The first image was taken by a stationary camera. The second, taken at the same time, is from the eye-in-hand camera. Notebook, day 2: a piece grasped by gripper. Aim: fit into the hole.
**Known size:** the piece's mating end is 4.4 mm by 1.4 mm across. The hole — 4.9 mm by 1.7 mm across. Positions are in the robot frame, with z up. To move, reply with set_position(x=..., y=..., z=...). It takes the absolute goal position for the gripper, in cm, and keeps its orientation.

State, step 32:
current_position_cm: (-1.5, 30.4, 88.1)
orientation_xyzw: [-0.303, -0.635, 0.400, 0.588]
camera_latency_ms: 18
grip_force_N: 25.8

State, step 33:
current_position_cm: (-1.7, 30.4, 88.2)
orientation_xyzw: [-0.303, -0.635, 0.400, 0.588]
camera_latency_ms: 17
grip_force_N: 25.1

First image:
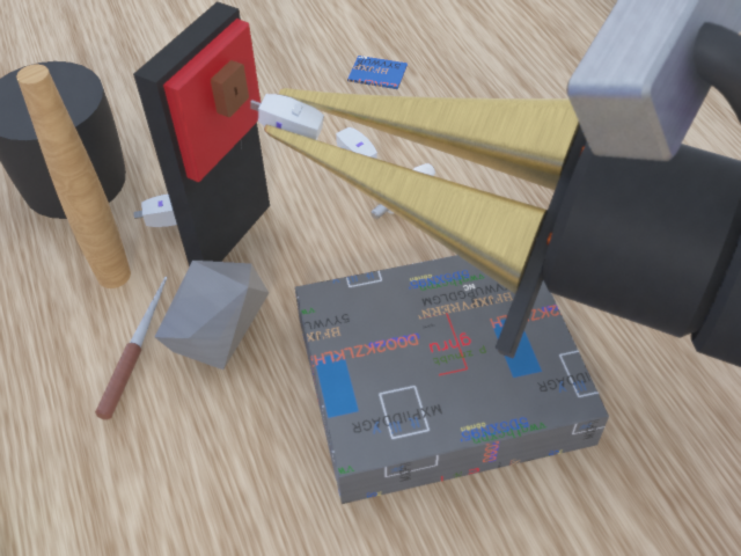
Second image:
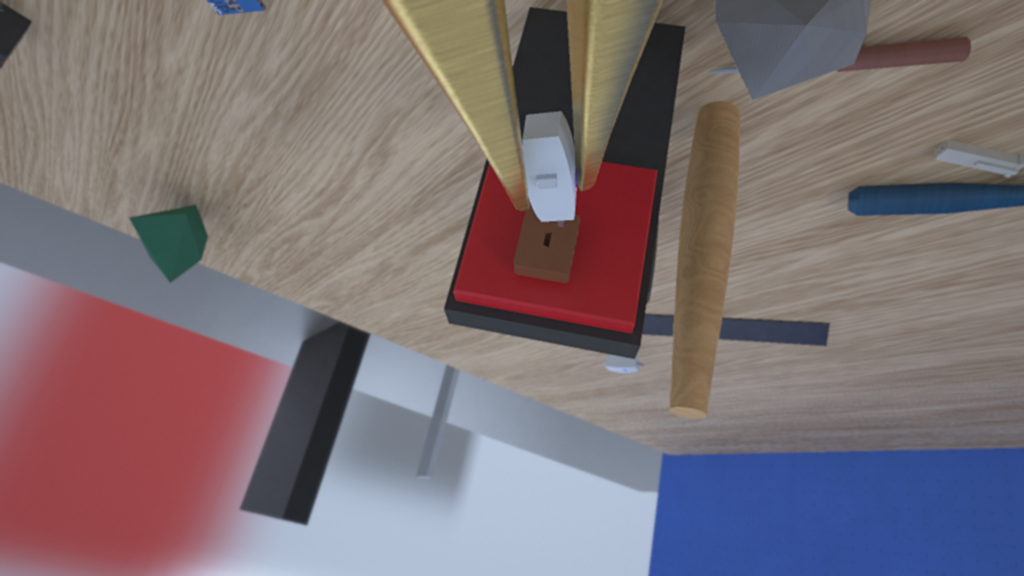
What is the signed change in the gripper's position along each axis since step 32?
(-0.2, 0.0, 0.1)
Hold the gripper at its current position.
set_position(x=-1.7, y=30.4, z=88.2)
